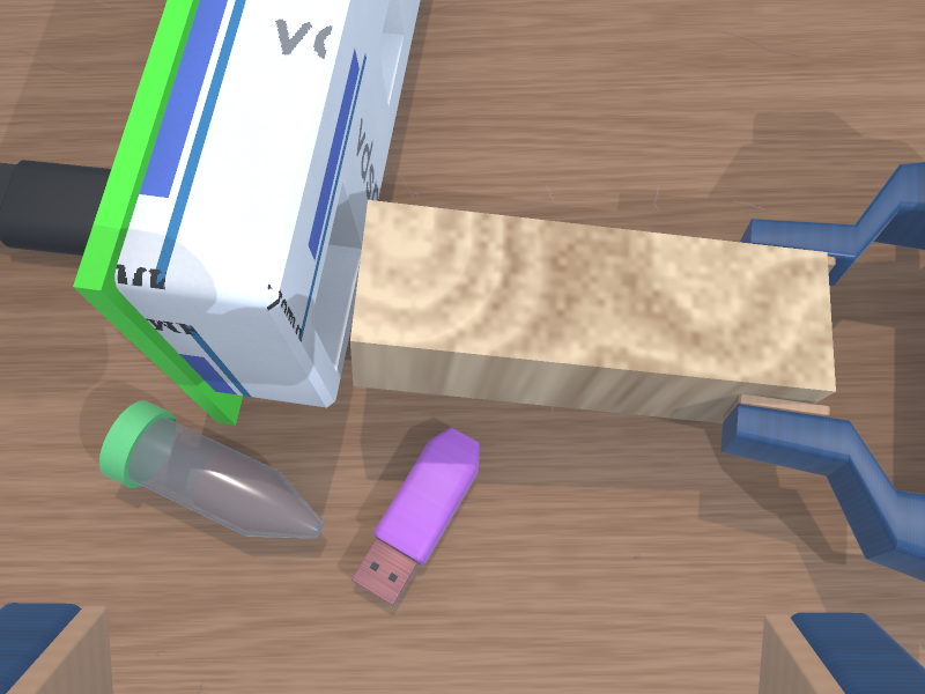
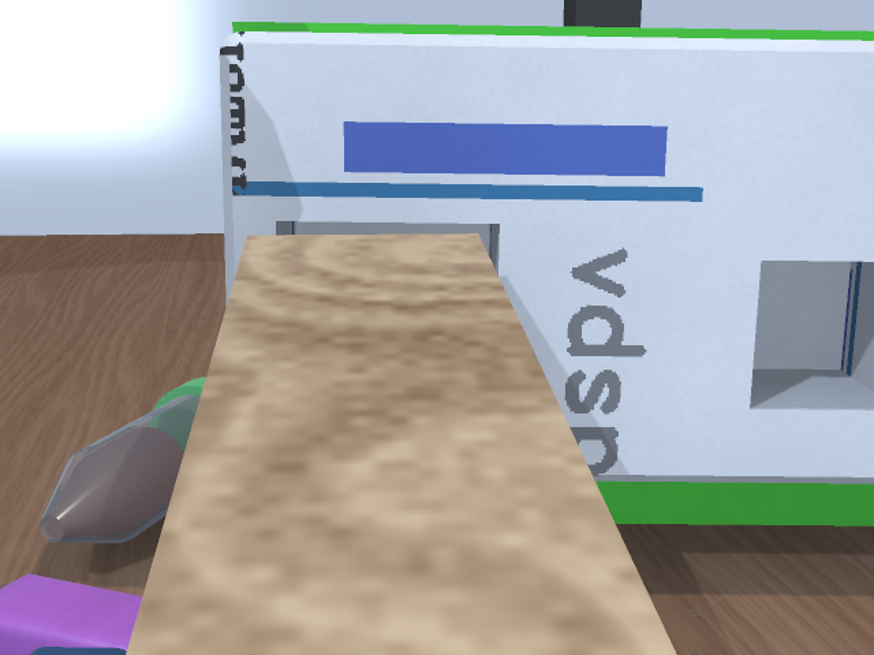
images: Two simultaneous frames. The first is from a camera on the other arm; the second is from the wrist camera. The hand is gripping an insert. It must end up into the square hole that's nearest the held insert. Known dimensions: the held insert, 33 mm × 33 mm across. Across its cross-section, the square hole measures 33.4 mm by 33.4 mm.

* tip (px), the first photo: [360, 297]
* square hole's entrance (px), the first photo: [339, 281]
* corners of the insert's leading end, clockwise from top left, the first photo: [367, 199], [368, 262], [353, 386], [350, 341]
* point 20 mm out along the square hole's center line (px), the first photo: [424, 292]
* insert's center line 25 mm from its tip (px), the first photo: [467, 309]
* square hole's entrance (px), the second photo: [387, 331]
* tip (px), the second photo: [364, 342]
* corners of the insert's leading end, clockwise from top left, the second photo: [247, 235], [478, 233], [472, 441], [256, 446]
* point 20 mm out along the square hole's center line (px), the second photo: [382, 364]
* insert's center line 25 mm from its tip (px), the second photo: [369, 410]
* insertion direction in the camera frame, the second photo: [-0.01, -0.22, 0.98]
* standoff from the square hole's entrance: 5 mm
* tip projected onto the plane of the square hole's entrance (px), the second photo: [366, 334]
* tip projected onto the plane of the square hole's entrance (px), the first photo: [337, 294]
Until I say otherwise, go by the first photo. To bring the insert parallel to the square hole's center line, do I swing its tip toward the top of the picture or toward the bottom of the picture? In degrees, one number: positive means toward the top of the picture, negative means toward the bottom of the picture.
1
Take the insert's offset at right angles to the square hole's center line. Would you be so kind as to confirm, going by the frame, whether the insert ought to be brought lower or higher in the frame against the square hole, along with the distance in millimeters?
Higher, 3 mm
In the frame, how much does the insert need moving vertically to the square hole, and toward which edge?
3 mm, toward the top edge
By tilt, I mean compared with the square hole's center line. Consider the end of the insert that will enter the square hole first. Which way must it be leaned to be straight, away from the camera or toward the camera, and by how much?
Away from the camera, 8°
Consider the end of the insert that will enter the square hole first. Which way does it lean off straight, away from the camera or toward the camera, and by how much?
Toward the camera, 8°
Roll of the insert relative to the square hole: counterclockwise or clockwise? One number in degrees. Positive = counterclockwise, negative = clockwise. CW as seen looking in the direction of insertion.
0
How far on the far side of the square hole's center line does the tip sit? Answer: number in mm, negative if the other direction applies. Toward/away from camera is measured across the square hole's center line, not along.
-1
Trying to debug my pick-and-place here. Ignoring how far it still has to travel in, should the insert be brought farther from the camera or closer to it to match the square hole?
Farther
